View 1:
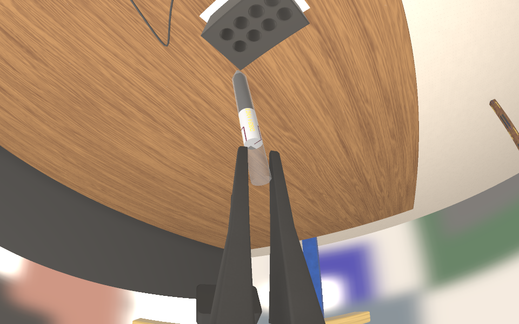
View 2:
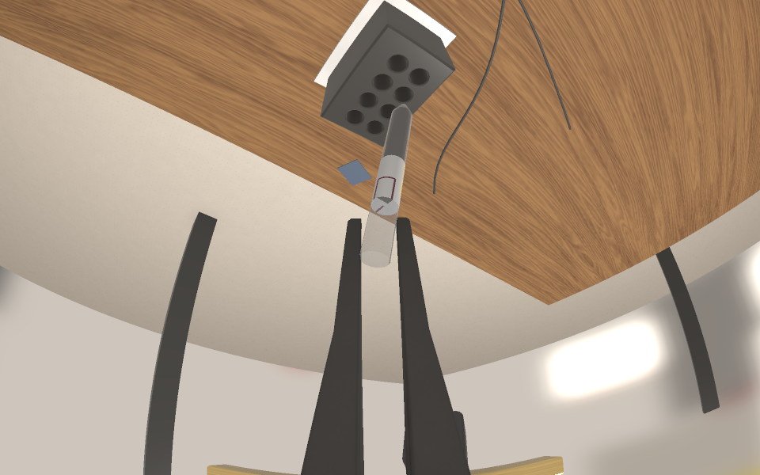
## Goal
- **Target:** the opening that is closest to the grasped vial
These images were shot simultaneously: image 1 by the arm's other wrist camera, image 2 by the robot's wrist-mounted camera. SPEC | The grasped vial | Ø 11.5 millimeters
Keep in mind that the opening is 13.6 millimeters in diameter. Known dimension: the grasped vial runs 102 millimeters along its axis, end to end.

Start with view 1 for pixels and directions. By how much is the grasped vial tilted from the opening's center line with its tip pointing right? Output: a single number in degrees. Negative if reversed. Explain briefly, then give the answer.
Tip at [237, 71]
50 mm back along its center line: [246, 113]
If it were straight, that would be at [234, 111]
The difference has a component of 12.7 px right
At about 1.48 px/mm, that's 12.7 / 1.48 = 8.6 mm
Its tail end leans asin(8.6 / 50) = 10° that way, so its tip points left
=> -10
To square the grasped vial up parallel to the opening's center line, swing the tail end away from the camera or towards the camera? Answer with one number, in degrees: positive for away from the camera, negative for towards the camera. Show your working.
If it were straight, the grasped vial would be seen about 33° from end-on
It's seen about 35° from end-on
Its tail end leans 35 - 33 = 2° away from the camera, so its tip points towards the camera
=> -2
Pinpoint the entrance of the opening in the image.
[240, 46]
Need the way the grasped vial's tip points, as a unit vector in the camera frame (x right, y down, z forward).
[-0.19, -0.84, 0.51]
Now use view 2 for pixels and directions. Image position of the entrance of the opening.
[397, 63]
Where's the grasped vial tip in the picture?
[403, 105]
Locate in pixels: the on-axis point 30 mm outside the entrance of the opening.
[400, 83]
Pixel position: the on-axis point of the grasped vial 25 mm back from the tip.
[398, 131]
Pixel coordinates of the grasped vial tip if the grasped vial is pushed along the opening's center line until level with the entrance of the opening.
[397, 66]
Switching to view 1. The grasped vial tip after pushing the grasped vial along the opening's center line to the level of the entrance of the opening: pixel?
[240, 44]
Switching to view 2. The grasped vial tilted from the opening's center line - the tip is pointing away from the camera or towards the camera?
away
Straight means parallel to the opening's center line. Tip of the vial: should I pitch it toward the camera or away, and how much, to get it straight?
Toward, 2°
